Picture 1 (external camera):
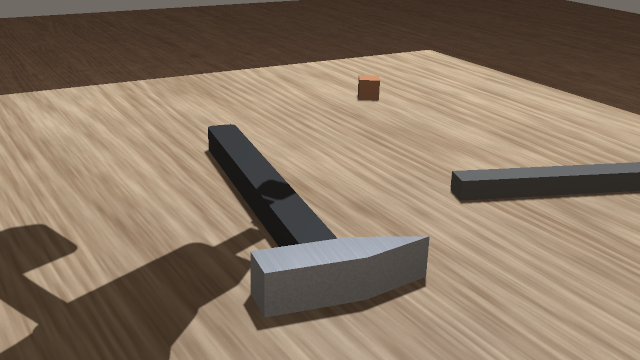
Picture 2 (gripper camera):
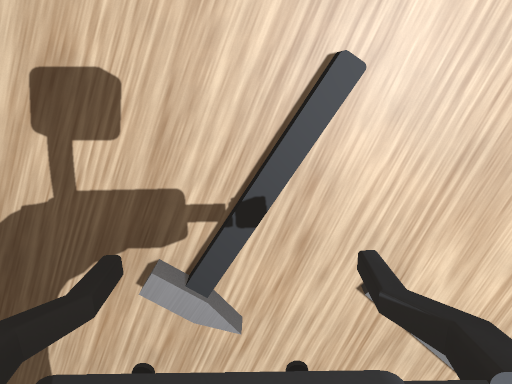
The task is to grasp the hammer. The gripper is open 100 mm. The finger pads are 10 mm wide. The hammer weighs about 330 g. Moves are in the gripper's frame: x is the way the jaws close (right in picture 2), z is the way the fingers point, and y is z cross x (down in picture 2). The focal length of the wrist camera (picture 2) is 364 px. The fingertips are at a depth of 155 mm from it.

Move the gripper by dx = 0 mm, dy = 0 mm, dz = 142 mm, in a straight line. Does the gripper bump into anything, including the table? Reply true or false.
true

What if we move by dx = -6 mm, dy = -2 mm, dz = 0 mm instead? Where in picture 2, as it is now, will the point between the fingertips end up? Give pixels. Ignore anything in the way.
(224, 259)

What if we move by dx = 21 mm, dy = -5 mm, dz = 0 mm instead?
(289, 252)

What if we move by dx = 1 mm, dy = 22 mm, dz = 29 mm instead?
(246, 273)

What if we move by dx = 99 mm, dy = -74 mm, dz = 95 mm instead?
(405, 73)

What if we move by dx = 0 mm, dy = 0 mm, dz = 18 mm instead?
(241, 244)

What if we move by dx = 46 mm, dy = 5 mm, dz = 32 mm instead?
(332, 239)
